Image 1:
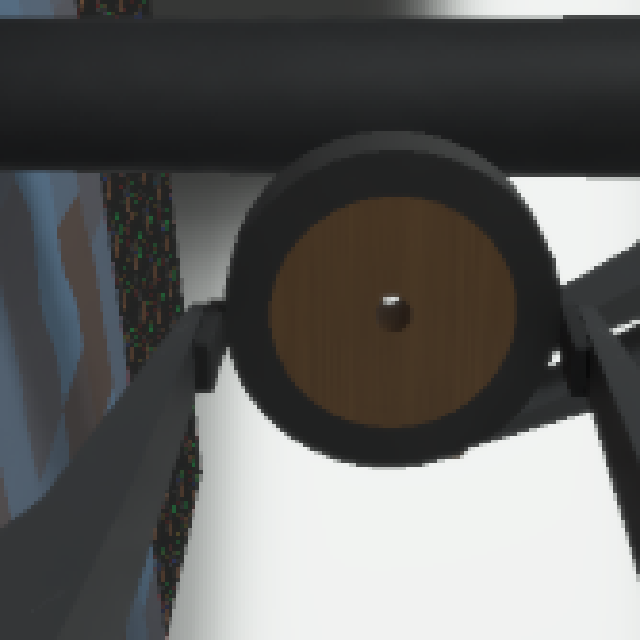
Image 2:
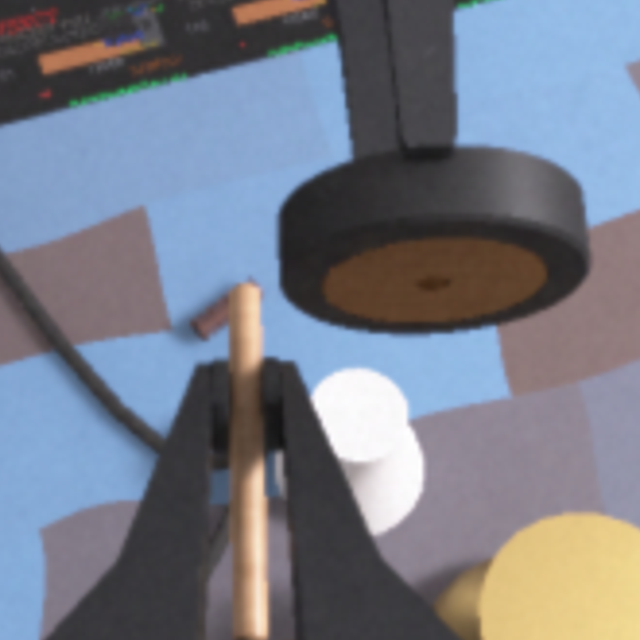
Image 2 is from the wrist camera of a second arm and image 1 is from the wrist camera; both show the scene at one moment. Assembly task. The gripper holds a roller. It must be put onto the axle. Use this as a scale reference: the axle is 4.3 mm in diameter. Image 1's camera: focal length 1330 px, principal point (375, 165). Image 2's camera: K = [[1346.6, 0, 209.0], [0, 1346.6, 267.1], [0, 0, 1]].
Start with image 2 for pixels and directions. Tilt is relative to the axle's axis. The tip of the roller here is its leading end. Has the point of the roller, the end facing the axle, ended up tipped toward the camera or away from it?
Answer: Away from it

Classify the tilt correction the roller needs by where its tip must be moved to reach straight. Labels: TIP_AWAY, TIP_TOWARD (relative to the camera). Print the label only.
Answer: TIP_TOWARD

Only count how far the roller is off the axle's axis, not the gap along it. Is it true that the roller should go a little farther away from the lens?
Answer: No

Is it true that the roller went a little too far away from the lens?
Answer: Yes

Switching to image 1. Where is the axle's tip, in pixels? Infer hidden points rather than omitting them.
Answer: (453, 449)

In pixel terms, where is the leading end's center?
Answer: (389, 285)

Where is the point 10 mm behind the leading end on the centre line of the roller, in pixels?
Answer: (393, 312)

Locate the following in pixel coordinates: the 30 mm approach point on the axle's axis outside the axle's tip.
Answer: (468, 561)

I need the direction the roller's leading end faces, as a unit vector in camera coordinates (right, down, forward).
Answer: [-0.04, -0.27, 0.96]

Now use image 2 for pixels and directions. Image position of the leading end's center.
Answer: (433, 283)

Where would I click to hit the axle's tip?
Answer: (244, 286)

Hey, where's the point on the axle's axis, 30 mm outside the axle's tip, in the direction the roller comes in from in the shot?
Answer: (241, 101)

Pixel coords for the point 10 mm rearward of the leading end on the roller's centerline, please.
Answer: (428, 221)

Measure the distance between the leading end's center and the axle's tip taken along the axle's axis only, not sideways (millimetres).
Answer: 4.4 mm

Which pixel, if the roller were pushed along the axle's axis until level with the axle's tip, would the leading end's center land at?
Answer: (435, 311)

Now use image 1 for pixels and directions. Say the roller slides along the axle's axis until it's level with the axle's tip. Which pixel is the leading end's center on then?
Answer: (388, 274)
